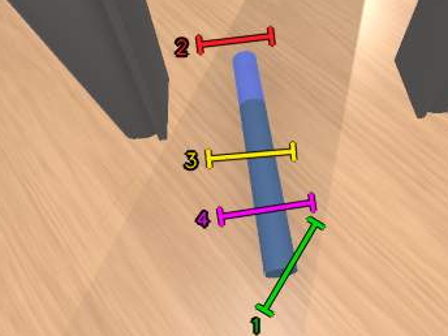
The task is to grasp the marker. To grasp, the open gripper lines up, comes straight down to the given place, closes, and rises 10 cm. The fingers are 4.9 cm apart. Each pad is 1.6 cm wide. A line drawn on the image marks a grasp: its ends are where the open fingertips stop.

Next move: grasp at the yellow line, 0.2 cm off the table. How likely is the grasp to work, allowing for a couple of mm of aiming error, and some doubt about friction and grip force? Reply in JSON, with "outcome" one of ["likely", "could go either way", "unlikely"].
{"outcome": "likely"}
